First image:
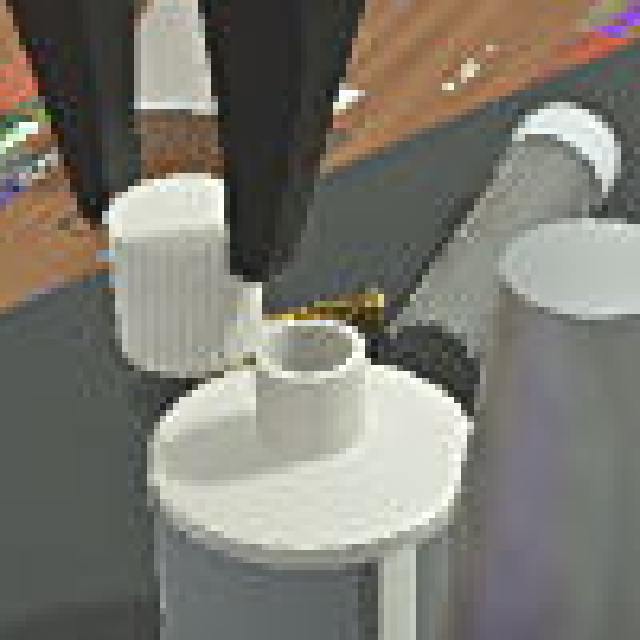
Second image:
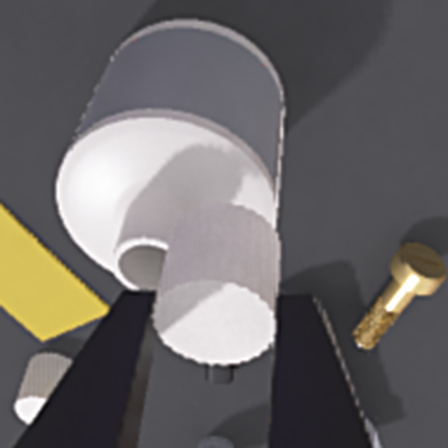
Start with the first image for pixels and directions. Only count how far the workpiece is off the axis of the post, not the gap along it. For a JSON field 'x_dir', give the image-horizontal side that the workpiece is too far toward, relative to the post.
left

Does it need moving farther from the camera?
No.
